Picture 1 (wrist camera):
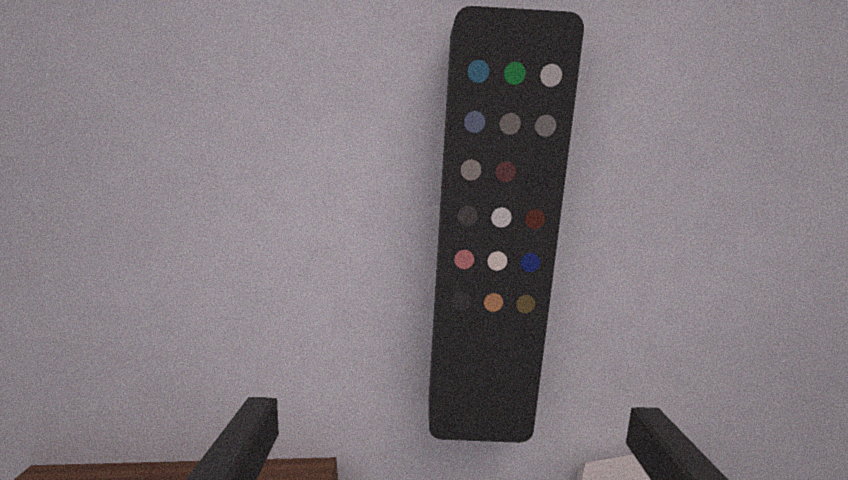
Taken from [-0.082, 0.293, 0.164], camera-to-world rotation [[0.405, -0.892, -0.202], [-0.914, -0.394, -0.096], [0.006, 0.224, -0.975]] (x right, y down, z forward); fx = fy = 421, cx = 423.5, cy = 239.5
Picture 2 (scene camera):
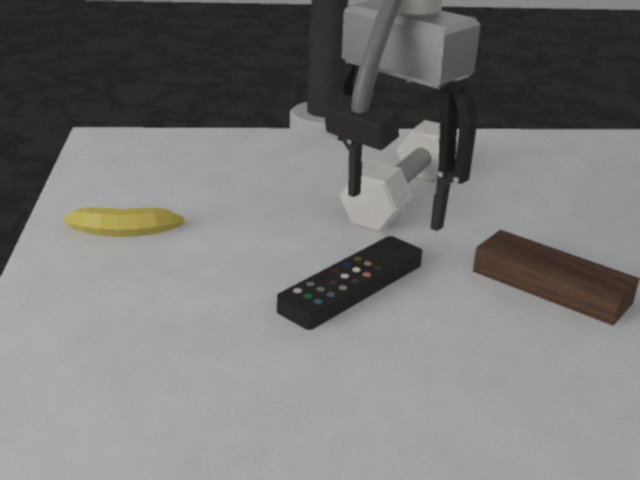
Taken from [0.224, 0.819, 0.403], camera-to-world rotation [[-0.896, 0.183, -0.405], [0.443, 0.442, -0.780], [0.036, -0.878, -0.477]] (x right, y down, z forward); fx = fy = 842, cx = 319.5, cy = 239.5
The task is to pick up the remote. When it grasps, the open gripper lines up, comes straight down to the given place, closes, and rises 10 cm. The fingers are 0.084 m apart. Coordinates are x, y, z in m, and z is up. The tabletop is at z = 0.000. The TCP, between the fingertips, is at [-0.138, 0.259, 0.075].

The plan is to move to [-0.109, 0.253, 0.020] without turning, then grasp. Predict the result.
The fingers miss it, and close on air.

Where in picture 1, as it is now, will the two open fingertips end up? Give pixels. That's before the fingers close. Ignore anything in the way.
[374, 258] and [610, 265]

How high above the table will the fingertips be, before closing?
0.020 m

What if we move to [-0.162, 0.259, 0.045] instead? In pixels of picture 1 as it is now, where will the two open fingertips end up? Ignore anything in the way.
[285, 415] and [546, 422]

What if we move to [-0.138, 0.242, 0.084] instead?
[338, 467] and [715, 477]

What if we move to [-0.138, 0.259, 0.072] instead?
[282, 409] and [622, 417]

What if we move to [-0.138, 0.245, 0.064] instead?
[343, 409] and [654, 417]

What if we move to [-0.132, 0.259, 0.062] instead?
[301, 367] and [616, 376]

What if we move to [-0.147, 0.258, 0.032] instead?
[315, 359] and [559, 366]
